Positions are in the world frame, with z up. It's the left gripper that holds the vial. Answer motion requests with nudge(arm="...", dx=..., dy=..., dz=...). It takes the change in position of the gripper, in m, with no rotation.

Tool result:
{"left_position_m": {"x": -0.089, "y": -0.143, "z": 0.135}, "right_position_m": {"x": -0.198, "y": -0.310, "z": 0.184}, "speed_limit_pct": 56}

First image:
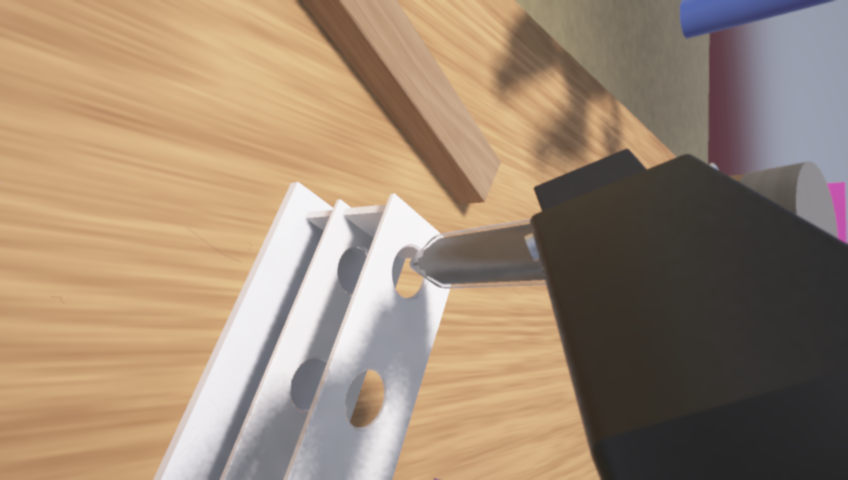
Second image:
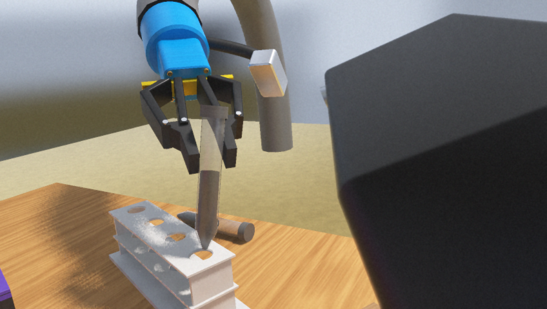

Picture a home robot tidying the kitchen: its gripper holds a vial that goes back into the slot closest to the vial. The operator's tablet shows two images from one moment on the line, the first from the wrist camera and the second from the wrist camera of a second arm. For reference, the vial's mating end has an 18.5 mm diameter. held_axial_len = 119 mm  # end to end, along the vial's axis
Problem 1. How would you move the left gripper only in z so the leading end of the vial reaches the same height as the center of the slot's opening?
nudge(arm="left", dx=0.000, dy=0.000, dz=-0.004)
